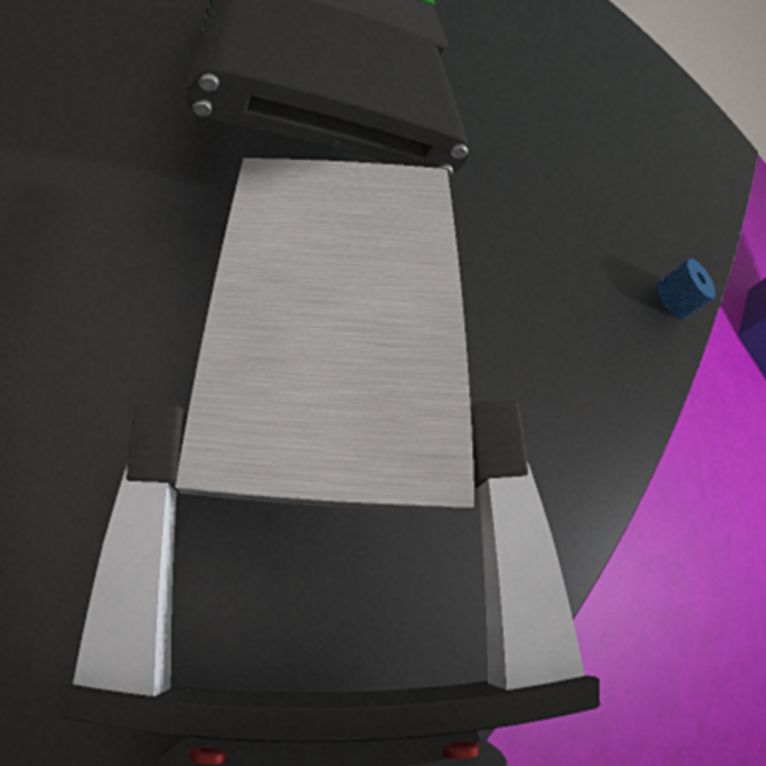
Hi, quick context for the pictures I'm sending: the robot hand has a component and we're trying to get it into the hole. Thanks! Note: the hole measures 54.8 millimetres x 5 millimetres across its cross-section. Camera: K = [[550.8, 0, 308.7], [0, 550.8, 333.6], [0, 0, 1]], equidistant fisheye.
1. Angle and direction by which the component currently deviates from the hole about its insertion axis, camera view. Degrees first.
20° counterclockwise

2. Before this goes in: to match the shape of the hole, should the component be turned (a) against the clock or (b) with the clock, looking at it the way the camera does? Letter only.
b

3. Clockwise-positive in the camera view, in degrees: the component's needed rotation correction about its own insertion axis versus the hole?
20°

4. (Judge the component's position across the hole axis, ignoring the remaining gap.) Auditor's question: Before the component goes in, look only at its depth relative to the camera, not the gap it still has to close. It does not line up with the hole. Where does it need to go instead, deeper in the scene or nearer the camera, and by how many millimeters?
Nearer the camera, 1.1 mm

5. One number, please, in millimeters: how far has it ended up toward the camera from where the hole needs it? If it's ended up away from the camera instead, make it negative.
-1.1 mm

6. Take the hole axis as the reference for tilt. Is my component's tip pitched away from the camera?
Yes.

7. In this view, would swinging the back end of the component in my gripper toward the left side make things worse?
Yes

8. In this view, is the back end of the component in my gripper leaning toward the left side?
Yes

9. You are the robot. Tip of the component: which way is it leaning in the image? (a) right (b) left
a
